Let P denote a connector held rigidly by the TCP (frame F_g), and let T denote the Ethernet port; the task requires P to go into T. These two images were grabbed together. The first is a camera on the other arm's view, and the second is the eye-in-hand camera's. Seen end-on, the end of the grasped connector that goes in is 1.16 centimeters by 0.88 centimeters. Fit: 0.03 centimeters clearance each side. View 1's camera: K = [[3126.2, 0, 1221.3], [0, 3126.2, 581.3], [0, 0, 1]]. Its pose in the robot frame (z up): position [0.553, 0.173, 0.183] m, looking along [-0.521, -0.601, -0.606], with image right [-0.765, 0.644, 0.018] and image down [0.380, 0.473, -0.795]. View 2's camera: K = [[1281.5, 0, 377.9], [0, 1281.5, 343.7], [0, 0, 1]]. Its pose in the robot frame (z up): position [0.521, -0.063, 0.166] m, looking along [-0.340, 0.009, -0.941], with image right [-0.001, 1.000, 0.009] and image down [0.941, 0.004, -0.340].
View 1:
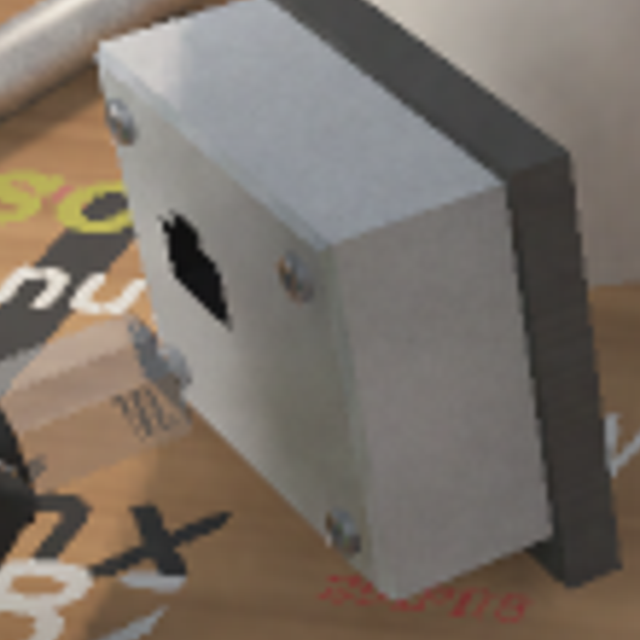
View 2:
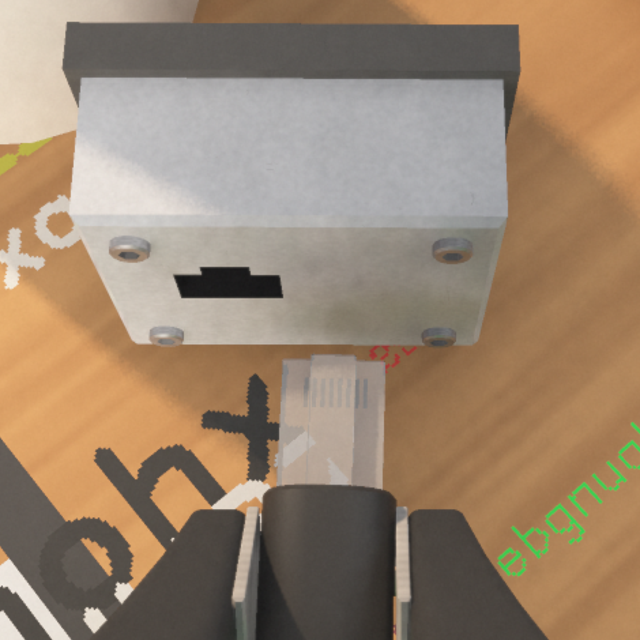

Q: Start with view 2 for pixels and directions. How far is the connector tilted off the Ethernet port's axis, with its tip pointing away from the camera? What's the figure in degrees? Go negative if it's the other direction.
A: -3
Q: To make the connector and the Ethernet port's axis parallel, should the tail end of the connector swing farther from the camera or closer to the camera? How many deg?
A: 3 deg closer
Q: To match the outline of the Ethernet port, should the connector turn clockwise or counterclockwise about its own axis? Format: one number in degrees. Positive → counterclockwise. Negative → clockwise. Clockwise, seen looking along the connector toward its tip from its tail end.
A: -1
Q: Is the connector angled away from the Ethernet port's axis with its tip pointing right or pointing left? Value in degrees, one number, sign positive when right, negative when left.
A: 1
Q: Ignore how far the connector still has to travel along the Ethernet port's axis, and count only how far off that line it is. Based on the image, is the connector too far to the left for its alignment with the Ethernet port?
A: No
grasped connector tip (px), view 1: (159, 372)
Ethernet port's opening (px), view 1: (195, 272)
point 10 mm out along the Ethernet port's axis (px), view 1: (94, 308)
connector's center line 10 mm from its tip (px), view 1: (52, 415)
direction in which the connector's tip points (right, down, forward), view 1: [0.78, -0.41, 0.47]
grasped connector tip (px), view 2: (335, 367)
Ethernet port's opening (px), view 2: (229, 286)
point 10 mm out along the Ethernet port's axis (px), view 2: (225, 367)
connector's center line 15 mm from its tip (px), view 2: (330, 495)
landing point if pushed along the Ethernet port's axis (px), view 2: (336, 289)
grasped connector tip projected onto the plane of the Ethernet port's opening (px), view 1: (258, 336)
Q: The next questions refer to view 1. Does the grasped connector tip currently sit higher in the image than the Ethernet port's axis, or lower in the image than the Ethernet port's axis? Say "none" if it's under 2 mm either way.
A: lower
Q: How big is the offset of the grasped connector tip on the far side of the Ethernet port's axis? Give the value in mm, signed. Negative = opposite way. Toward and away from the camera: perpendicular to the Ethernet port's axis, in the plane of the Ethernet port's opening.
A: -10.1
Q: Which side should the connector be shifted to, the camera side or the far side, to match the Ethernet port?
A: The far side, 10.1 mm.
